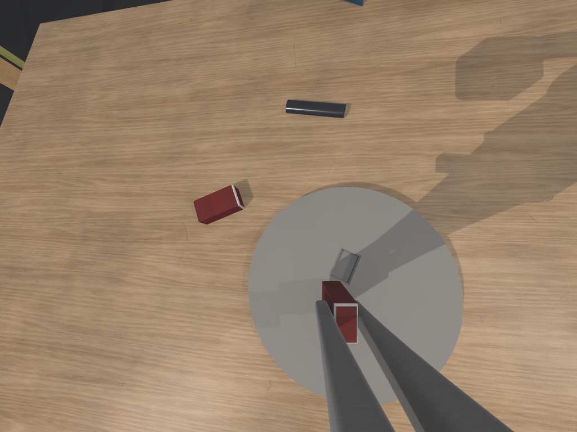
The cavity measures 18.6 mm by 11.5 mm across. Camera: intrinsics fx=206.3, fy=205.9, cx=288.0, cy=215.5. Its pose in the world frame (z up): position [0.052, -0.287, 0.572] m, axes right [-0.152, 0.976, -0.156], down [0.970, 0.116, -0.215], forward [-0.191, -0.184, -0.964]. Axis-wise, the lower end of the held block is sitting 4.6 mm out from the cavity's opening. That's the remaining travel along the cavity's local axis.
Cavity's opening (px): [345, 265]
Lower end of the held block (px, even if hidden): [330, 295]
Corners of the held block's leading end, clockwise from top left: [323, 281], [338, 281], [338, 308], [323, 308]
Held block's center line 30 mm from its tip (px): [343, 320]
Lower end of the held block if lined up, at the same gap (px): [345, 265]
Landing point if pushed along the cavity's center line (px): [330, 294]
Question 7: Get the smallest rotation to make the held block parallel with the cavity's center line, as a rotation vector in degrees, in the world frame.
[11, -11, 0]
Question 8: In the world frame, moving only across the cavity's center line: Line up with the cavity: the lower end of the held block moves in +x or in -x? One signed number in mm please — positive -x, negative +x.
+19
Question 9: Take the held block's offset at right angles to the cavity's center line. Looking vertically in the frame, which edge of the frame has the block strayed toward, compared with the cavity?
The bottom edge
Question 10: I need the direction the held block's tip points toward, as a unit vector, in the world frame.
[-0.19, -0.18, -0.96]
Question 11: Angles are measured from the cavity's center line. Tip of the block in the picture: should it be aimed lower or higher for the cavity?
lower
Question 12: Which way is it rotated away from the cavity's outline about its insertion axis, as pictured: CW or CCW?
CCW
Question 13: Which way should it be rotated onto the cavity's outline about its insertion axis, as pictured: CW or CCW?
CW
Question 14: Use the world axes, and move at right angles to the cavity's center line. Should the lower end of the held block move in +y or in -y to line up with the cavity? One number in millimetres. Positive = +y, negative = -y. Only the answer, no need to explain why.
+7
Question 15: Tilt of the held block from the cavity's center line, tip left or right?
Left
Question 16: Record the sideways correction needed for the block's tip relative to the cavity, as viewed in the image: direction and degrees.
Right, 8.8°
